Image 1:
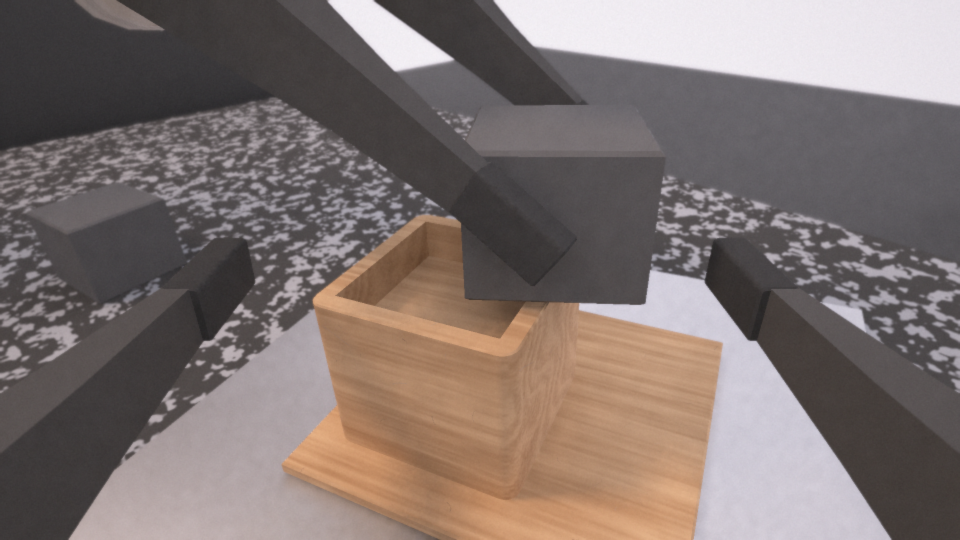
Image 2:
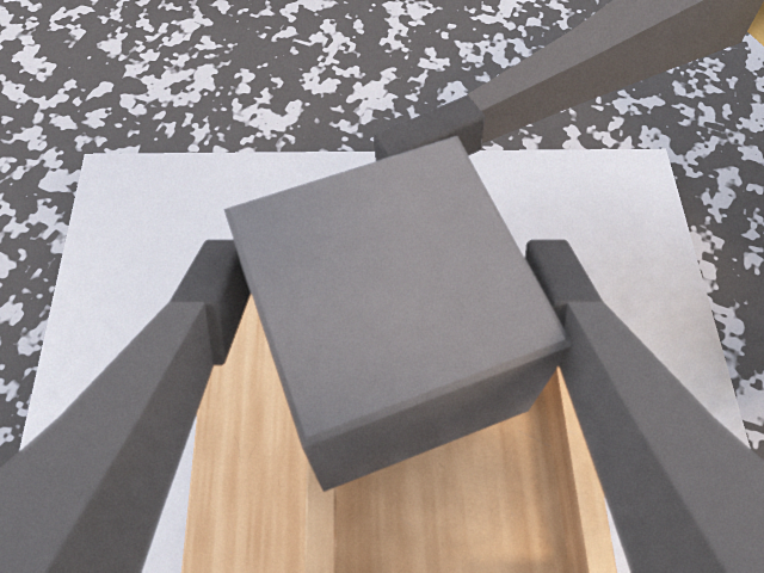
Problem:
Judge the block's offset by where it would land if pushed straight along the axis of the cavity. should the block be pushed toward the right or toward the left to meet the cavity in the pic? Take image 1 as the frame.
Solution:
toward the left

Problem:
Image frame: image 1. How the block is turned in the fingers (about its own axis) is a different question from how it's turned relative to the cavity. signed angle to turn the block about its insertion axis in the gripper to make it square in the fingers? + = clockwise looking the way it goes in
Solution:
+21°

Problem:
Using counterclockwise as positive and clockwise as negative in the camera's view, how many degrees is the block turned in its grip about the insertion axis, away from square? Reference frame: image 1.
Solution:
+21°

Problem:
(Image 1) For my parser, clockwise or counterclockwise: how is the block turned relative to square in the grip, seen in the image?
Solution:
counterclockwise

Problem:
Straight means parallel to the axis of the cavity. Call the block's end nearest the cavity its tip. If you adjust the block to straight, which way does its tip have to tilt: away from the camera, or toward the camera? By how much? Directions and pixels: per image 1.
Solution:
Away from the camera, 2 degrees

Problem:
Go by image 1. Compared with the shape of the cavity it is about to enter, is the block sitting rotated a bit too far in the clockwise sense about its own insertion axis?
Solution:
No

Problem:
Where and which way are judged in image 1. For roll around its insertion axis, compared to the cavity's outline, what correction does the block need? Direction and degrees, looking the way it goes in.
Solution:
Clockwise 19°

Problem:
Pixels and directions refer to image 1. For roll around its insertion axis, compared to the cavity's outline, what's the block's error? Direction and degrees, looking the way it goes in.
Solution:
Counterclockwise 19°

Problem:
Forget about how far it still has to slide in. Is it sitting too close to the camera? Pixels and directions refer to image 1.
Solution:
No

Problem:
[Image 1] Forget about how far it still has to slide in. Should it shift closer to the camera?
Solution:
Yes

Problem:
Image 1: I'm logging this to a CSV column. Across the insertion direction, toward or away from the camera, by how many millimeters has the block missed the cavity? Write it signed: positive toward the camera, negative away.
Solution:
-1
